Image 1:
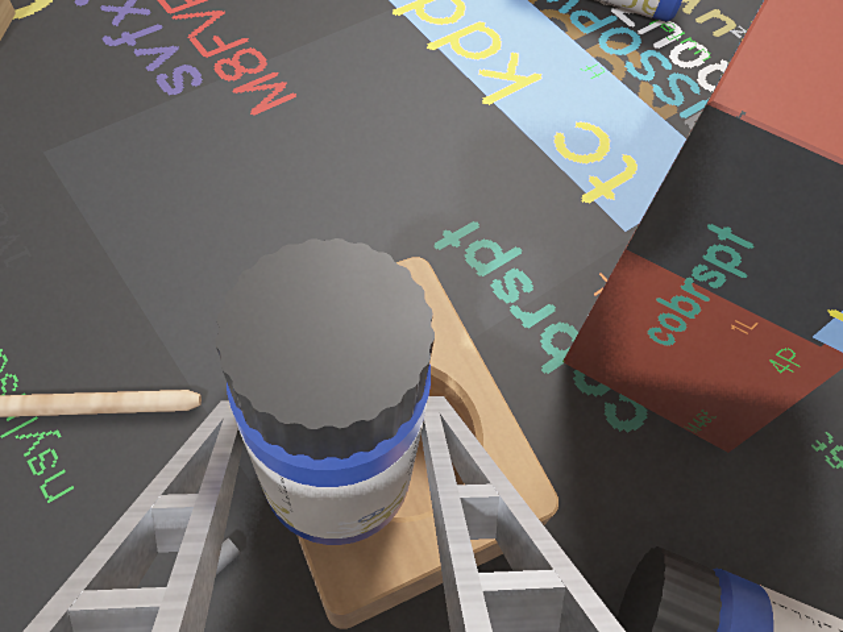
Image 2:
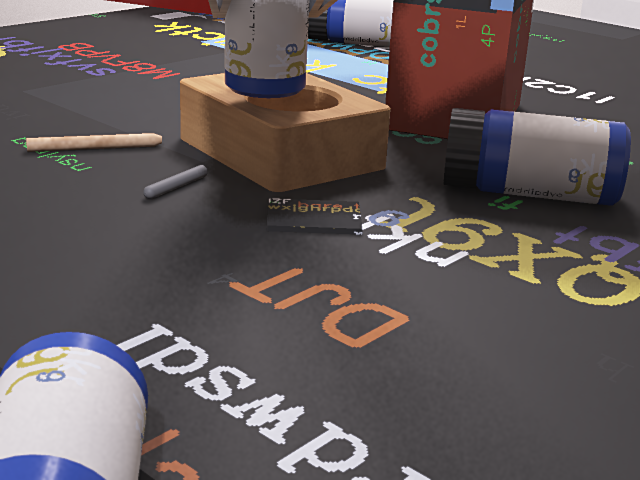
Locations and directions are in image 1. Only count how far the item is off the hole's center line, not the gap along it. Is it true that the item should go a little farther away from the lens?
Yes
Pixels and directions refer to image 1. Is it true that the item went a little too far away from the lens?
No
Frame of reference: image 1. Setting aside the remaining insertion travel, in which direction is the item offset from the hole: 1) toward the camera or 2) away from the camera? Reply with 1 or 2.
1
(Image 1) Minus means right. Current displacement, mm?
12.9 mm
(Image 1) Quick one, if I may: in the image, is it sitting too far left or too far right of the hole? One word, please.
left
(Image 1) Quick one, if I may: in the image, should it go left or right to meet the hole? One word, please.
right
